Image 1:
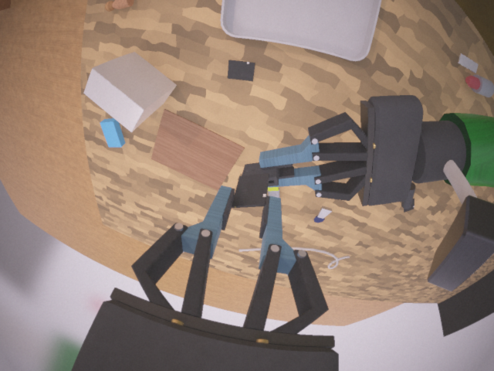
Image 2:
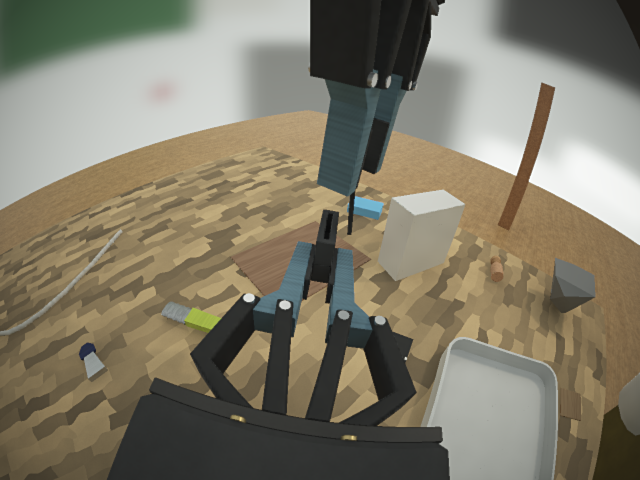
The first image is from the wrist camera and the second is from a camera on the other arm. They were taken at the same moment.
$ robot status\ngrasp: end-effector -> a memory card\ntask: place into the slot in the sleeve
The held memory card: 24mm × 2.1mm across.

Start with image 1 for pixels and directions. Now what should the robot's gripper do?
Swing the memory card's back end 7 degrees closer to the camera, pivoting on its leading end. Shift the memory card 5.0 mm right and 9.2 mm farther from the camera. Then guide it straight in.
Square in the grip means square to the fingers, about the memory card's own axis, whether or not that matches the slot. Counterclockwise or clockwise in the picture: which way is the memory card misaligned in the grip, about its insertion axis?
counterclockwise
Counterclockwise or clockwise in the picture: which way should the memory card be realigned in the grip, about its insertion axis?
clockwise
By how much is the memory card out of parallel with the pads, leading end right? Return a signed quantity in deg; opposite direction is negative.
0
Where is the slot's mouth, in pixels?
(259, 183)
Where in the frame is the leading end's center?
(254, 175)
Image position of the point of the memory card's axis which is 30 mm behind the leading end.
(248, 204)
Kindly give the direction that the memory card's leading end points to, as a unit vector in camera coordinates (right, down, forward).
[0.16, -0.70, 0.70]
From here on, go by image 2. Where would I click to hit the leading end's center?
(349, 222)
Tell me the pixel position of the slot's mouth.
(328, 224)
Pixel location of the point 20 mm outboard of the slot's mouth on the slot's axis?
(334, 189)
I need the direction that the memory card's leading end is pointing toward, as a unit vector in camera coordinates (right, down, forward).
[-0.02, 0.84, 0.55]
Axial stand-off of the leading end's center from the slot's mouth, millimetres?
2.7 mm
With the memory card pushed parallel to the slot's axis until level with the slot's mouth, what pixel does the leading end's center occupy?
(348, 227)
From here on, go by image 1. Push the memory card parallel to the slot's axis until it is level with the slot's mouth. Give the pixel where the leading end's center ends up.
(254, 173)
